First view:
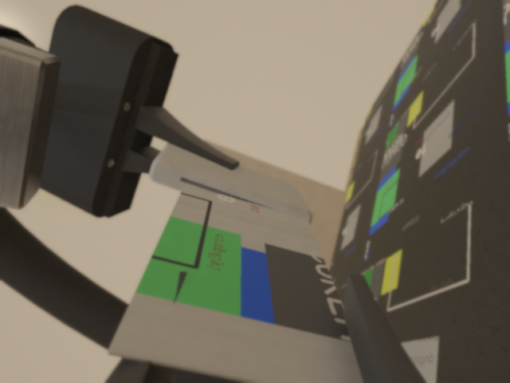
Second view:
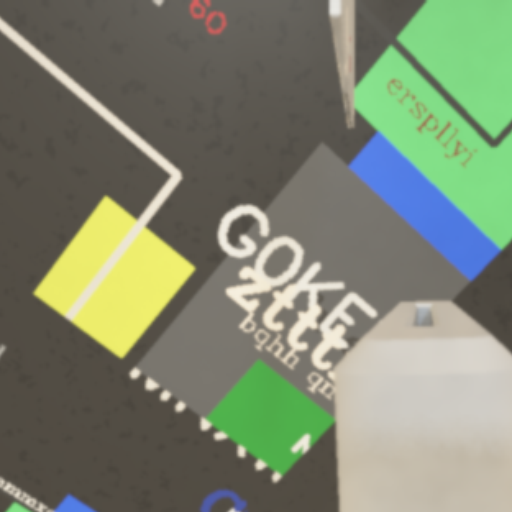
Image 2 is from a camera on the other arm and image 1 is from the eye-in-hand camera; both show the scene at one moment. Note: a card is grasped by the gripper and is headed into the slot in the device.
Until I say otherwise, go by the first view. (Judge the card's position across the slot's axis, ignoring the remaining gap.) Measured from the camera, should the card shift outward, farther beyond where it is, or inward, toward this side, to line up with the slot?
Outward

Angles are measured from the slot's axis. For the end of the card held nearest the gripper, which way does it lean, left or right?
left

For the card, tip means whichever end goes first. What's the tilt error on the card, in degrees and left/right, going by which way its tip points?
3° right

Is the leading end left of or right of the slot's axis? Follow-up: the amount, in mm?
right, 5.5 mm

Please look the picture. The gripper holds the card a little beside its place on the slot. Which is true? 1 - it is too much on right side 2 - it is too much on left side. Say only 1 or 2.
1

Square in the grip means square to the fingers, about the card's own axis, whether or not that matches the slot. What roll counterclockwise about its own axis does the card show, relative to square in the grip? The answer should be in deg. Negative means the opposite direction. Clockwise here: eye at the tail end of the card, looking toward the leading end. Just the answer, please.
-18

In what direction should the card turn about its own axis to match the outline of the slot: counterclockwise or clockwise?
clockwise

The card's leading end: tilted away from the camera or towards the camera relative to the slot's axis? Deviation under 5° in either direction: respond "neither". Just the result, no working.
neither

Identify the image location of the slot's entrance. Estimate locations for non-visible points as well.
(234, 197)

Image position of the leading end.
(247, 202)

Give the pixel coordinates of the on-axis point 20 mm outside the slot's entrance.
(235, 213)

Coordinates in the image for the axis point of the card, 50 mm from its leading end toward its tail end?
(249, 271)

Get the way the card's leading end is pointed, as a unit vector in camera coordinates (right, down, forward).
[-0.04, -0.36, 0.93]

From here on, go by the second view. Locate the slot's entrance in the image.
(423, 311)

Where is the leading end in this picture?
(345, 90)

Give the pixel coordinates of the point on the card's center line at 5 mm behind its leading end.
(345, 45)

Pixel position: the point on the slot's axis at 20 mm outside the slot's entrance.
(419, 141)

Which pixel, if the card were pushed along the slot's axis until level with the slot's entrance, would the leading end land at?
(354, 312)

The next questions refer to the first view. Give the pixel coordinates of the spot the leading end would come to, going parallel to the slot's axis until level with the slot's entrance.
(243, 183)
